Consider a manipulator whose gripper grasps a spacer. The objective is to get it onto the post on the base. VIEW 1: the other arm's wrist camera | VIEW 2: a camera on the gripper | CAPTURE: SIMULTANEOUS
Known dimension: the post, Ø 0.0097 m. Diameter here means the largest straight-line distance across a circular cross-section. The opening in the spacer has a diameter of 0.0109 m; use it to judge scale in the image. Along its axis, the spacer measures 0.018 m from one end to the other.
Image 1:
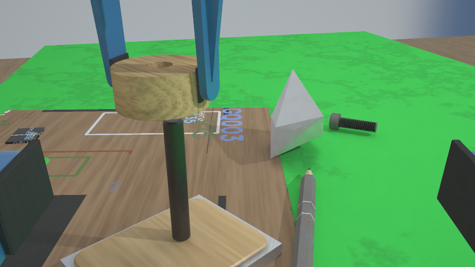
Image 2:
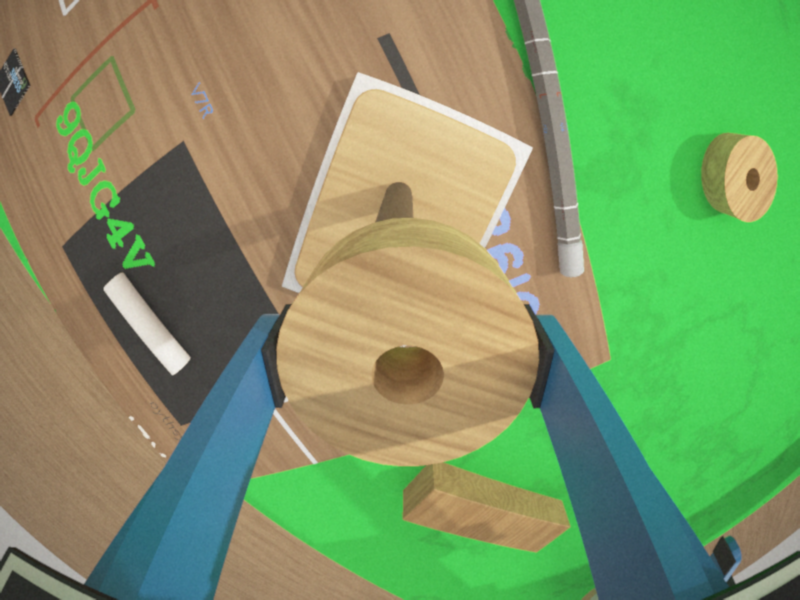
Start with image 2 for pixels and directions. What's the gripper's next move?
Shift the spacer 3.9 mm left and 11.4 mm to the near side. Then guide it straight on.
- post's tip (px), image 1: (172, 119)
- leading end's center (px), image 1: (163, 104)
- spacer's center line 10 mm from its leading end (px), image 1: (161, 82)
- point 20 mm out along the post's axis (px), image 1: (169, 78)
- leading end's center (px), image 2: (407, 322)
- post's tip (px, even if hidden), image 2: (391, 245)
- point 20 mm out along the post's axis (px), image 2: (387, 281)
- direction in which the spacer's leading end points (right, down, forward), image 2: [0.01, -0.41, 0.91]
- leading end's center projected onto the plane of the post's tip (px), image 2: (407, 298)
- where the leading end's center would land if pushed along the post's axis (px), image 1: (165, 128)
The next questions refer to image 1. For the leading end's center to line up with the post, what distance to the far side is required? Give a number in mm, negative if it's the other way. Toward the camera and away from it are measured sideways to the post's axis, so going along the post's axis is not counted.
11.5
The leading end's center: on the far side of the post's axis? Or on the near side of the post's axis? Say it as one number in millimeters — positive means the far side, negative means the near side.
-11.5
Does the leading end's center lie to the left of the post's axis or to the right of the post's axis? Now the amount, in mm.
3.8 mm left
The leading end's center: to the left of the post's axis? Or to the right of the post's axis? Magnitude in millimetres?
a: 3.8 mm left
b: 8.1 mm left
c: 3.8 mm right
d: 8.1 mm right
a
